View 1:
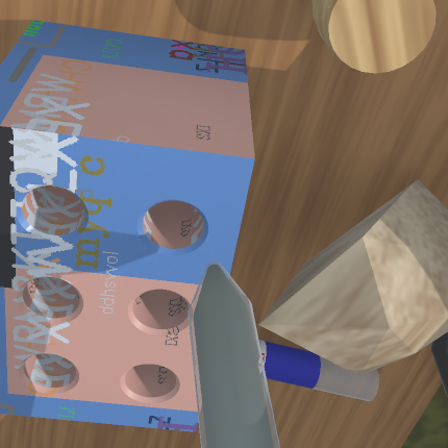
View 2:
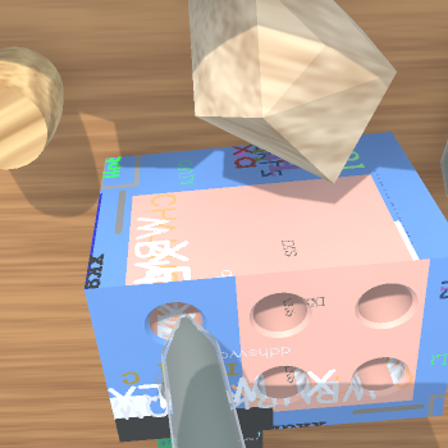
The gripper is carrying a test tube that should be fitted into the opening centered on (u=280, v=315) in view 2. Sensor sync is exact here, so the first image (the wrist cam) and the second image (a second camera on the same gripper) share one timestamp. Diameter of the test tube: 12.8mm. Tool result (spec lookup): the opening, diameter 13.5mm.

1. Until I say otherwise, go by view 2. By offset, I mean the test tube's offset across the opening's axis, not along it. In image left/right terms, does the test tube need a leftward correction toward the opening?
No

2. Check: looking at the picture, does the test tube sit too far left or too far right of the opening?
Too far left

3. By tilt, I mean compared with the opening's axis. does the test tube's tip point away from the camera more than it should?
yes

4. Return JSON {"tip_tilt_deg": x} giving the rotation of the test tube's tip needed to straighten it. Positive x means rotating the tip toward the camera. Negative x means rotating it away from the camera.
{"tip_tilt_deg": 8}

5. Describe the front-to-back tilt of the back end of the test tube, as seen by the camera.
Leaning toward the camera

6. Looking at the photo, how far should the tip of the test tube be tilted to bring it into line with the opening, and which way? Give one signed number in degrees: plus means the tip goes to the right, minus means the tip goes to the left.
7°

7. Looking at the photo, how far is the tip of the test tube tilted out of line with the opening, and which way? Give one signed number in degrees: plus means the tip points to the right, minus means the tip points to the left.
-7°

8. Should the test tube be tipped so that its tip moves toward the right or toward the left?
Its tip should move toward the right.

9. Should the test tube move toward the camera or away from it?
away

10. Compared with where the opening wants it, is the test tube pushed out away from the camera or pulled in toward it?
Pulled in
